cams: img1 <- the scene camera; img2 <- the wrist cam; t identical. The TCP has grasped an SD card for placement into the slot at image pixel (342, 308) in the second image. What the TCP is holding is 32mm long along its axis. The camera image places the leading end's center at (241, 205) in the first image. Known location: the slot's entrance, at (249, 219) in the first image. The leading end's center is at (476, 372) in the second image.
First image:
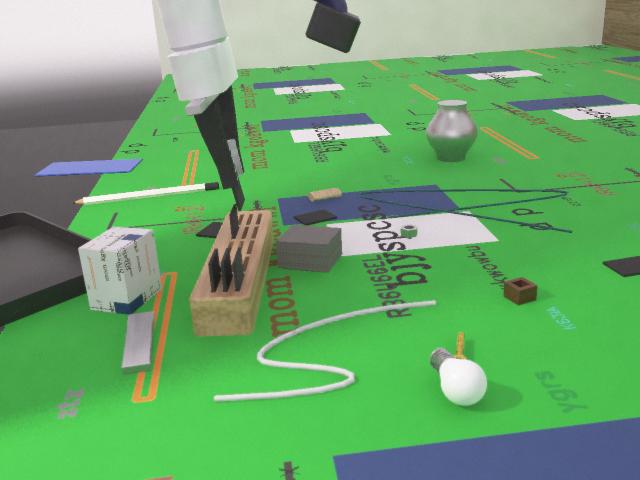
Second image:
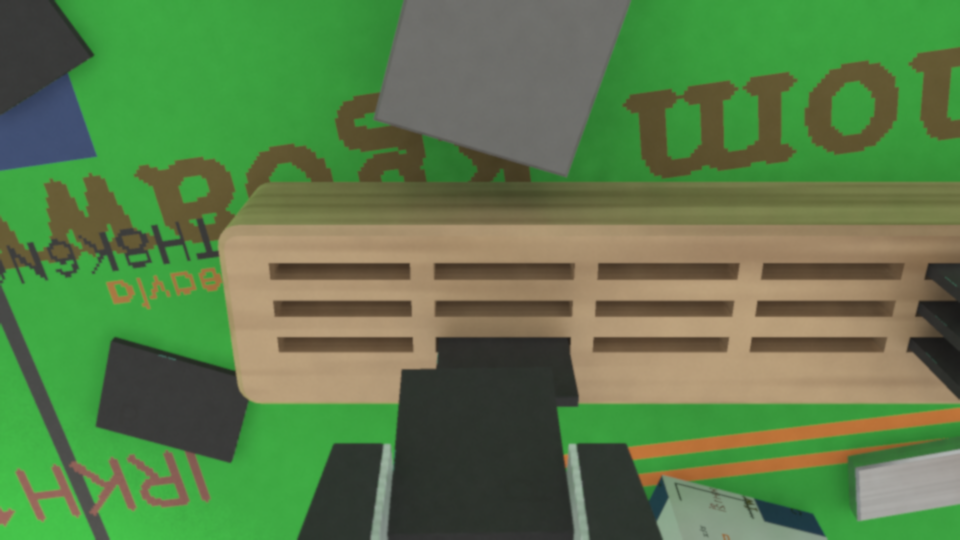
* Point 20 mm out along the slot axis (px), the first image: (247, 195)
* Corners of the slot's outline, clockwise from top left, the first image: (249, 213), (253, 213), (250, 224), (245, 224)
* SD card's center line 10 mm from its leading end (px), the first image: (238, 193)
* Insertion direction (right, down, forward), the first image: [0.05, 0.93, 0.37]
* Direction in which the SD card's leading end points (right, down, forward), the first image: [0.23, 0.90, 0.38]
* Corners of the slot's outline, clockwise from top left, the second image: (272, 300), (411, 300), (412, 316), (274, 316)
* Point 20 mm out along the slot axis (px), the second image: (323, 365)
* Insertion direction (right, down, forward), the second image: [0.00, -0.41, 0.91]
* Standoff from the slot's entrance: 20.0 mm
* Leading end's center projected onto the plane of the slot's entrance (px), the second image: (476, 314)
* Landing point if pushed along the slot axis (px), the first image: (244, 230)
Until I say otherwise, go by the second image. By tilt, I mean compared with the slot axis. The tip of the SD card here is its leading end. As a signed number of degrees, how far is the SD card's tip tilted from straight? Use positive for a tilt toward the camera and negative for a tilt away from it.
+10°
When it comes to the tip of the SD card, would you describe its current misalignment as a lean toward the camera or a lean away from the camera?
Toward
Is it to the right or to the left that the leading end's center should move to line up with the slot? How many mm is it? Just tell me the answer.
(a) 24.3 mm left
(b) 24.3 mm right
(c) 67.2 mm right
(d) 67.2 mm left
a
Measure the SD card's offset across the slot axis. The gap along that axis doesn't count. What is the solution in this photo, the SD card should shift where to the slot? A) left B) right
A
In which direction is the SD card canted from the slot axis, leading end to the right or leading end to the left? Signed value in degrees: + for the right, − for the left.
-3
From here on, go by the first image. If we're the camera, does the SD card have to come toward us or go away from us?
away from us
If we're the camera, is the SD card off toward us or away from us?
toward us
